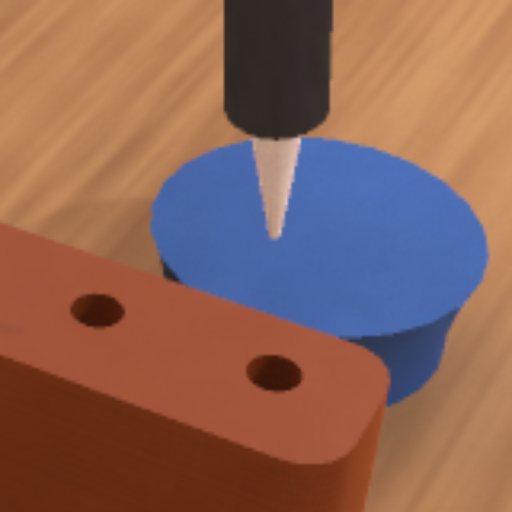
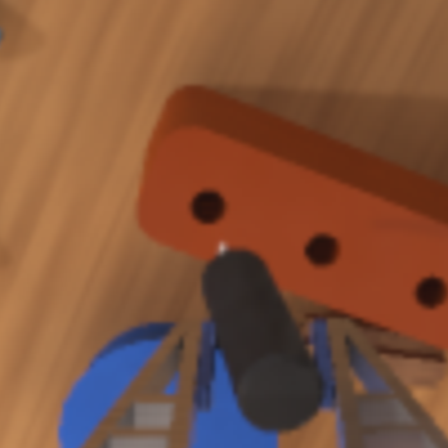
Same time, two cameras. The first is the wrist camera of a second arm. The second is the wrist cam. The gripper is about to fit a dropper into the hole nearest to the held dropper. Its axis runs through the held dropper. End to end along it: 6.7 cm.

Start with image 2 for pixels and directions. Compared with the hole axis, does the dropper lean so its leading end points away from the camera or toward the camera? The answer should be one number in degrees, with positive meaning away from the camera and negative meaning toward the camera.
0
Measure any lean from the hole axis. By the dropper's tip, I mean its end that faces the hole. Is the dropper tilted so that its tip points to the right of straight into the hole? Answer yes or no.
no
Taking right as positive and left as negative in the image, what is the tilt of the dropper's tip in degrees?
-6°
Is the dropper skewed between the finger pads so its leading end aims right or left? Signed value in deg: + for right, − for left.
-9
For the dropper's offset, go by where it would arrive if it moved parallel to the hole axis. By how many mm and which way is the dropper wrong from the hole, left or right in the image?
2.3 mm right
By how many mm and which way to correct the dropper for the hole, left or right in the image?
2.3 mm left
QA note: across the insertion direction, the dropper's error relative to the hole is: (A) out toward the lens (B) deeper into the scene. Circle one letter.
B
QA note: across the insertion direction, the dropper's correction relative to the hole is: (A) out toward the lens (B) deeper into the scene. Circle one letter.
A
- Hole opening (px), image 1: (274, 373)
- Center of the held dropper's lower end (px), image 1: (274, 235)
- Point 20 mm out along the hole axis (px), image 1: (292, 256)
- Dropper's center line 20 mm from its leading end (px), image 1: (276, 105)
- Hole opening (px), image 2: (208, 206)
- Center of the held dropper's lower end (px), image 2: (222, 247)
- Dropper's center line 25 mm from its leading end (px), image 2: (240, 292)
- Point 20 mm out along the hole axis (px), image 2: (209, 236)
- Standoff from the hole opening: 22.1 mm
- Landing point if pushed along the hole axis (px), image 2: (219, 213)
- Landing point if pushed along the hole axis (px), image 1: (256, 364)
